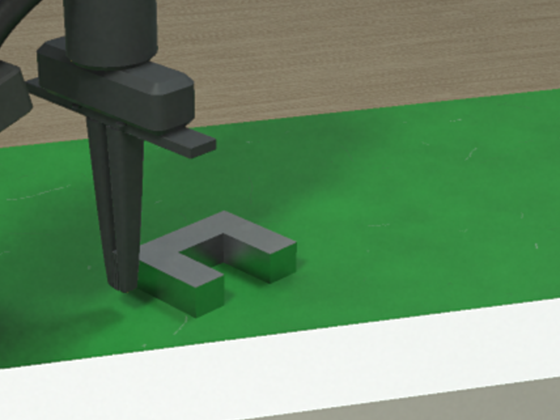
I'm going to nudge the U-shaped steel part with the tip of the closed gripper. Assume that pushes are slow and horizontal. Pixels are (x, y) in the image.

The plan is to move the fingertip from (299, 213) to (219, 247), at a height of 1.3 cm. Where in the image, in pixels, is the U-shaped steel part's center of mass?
(205, 259)

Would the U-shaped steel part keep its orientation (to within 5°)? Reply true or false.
true
